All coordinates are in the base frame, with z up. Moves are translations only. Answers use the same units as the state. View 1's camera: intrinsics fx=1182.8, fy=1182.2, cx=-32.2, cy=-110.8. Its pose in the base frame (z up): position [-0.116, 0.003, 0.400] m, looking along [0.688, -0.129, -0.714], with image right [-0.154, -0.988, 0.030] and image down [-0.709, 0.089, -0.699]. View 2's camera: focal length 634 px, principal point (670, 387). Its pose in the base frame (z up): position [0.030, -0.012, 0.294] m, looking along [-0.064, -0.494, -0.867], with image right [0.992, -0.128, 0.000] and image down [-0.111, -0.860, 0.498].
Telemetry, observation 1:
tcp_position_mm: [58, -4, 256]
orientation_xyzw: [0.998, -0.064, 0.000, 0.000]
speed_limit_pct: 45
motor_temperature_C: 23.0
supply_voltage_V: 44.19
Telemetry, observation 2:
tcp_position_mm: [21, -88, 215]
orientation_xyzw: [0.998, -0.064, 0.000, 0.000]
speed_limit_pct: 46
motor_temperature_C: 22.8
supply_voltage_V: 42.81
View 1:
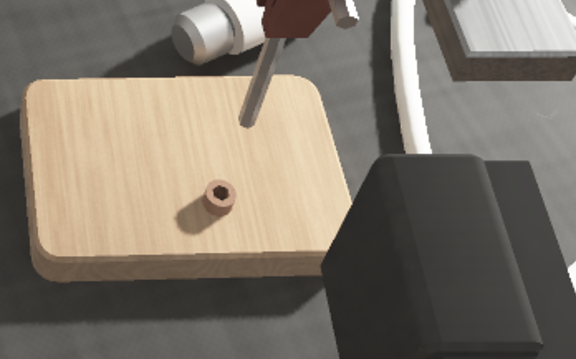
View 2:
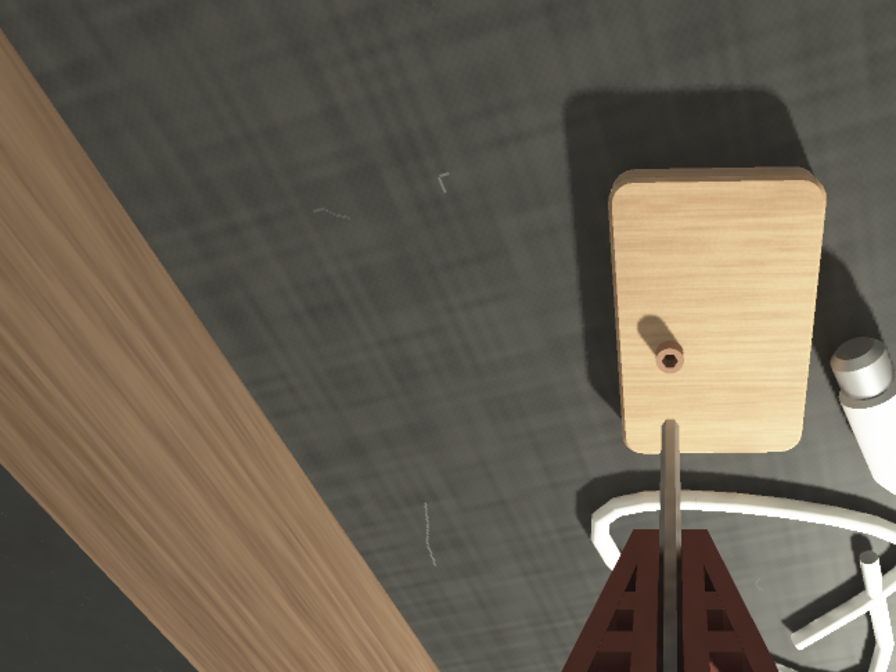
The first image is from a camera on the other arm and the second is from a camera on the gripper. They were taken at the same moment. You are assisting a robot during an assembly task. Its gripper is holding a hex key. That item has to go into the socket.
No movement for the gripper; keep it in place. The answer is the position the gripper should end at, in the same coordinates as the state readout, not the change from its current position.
[21, -88, 215]
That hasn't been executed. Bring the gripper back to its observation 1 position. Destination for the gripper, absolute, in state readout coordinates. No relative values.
[58, -4, 256]
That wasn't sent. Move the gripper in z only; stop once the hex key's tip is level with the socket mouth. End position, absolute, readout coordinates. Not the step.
[21, -88, 184]
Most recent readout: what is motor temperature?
22.8 C
